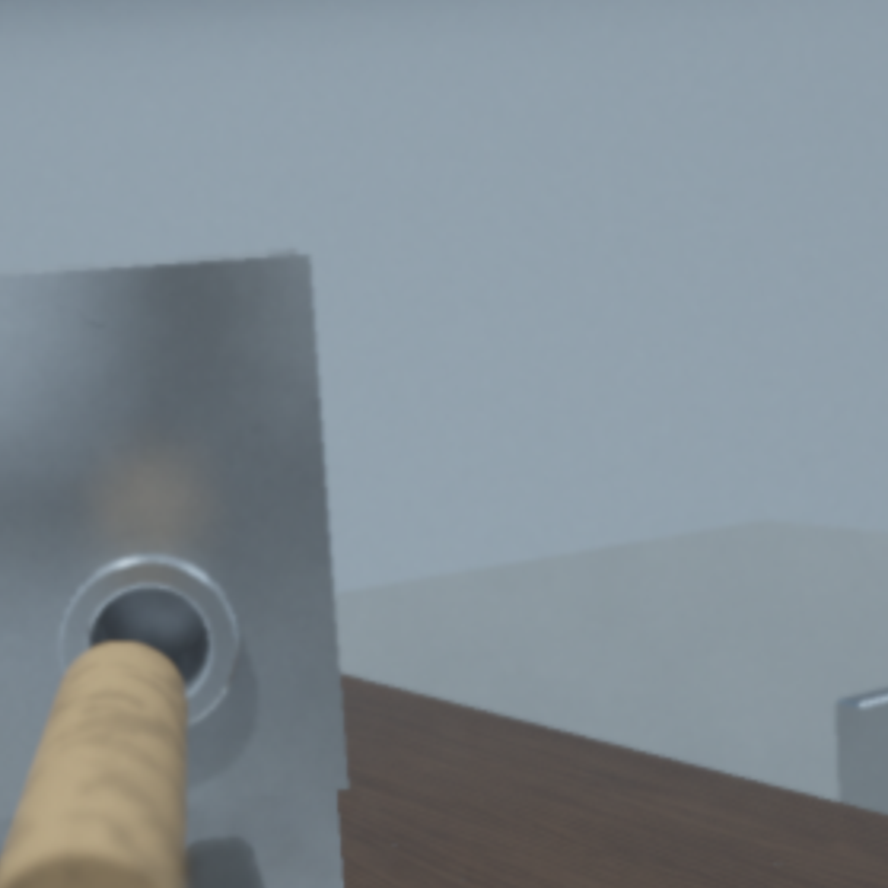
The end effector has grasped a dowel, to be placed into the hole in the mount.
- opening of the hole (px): (149, 647)
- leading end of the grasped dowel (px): (122, 706)
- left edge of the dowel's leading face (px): (56, 707)
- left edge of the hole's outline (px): (88, 648)
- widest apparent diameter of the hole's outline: 121 px
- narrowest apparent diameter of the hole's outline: 118 px
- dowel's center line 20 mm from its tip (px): (111, 765)
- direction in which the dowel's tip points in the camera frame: [-0.07, -0.13, 0.99]
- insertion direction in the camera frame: [-0.07, -0.13, 0.99]
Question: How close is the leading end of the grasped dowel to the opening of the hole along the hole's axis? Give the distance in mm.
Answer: Hard to tell when looking along the axis: roughly 25 to 46 mm. A look from the side would settle it.
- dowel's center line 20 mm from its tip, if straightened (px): (112, 764)
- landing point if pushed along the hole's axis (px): (136, 622)
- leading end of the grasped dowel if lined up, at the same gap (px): (138, 737)
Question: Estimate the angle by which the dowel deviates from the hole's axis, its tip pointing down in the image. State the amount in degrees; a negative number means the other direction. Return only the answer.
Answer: 0
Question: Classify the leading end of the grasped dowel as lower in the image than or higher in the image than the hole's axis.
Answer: higher
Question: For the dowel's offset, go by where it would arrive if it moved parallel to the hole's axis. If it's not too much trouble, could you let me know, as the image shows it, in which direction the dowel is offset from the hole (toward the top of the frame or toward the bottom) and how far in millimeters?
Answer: Toward the top of the frame, 2.7 mm
